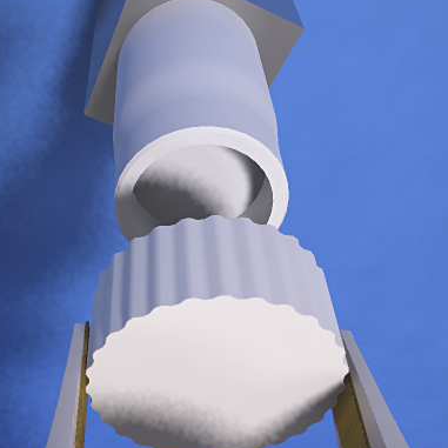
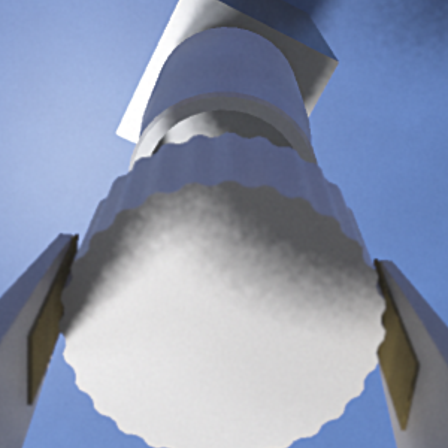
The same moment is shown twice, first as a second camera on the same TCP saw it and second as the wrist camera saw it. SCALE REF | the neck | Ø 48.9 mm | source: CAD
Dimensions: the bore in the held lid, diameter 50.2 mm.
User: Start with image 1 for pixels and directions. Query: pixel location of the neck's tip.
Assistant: (200, 208)
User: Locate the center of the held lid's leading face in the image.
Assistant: (208, 310)
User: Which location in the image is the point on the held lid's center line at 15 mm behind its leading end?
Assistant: (212, 358)
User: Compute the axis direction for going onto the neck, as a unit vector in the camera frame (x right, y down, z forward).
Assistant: [0.00, -0.75, 0.66]
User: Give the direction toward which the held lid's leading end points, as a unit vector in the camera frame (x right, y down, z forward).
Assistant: [0.00, -0.75, 0.66]
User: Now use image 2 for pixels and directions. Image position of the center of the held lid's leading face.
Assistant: (224, 262)
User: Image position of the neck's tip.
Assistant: (224, 185)
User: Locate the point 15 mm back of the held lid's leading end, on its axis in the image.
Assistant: (223, 303)
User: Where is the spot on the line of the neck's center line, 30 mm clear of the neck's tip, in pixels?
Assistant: (222, 239)
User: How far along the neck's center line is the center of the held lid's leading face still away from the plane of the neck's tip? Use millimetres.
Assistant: 40.0 mm
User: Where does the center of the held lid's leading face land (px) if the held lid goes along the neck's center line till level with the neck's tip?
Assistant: (226, 185)
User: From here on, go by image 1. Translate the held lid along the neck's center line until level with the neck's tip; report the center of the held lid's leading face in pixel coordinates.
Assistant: (199, 208)
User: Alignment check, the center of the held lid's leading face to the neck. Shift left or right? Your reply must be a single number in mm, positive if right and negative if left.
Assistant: +0.5
